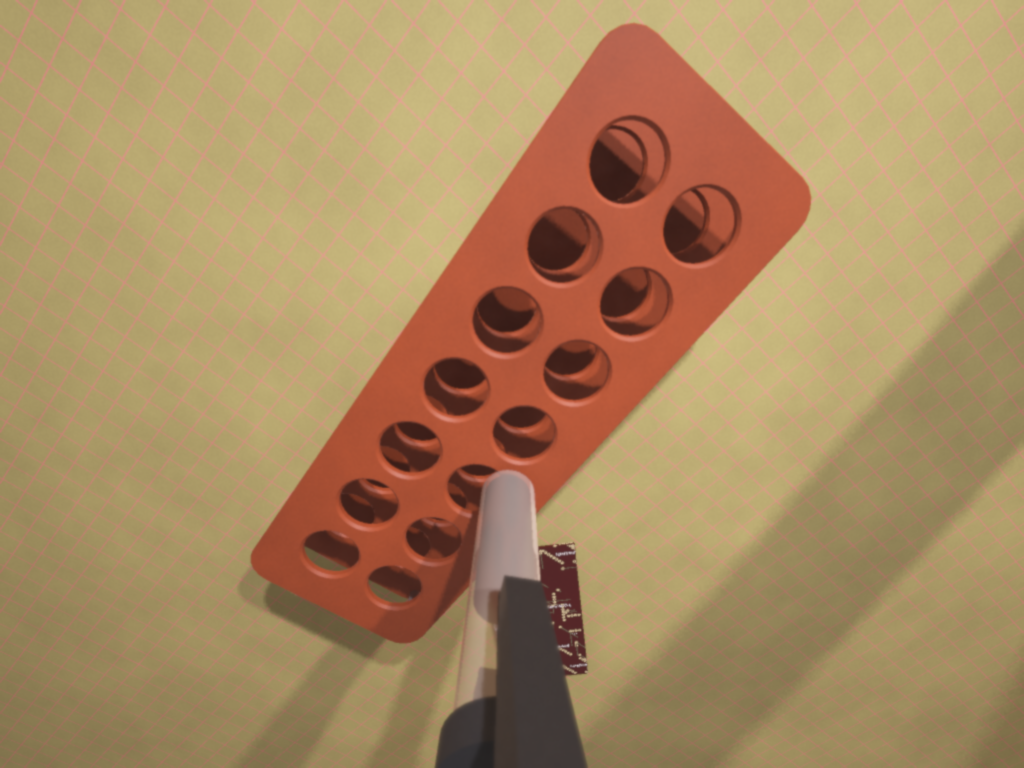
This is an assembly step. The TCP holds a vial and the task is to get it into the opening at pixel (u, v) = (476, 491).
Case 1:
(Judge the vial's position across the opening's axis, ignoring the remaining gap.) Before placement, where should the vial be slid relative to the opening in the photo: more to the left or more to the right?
It should be slid more to the left.
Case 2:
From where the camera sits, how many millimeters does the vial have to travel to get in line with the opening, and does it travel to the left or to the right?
11.4 mm, to the left
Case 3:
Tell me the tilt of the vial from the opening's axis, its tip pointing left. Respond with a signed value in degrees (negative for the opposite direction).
-1
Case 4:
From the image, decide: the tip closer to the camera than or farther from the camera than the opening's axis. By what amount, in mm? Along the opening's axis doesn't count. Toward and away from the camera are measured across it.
1.7 mm closer
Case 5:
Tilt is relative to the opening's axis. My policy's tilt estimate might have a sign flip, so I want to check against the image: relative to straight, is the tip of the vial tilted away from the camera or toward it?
The tip is tilted away from the camera.
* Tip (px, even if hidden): [508, 492]
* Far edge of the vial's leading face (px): [506, 512]
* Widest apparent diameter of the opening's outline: 59 px
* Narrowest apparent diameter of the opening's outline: 50 px
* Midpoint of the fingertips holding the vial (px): [505, 634]
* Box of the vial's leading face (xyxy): [484, 471, 531, 512]
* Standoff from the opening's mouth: 1.9 mm
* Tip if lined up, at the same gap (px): [475, 494]
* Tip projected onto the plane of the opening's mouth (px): [508, 489]
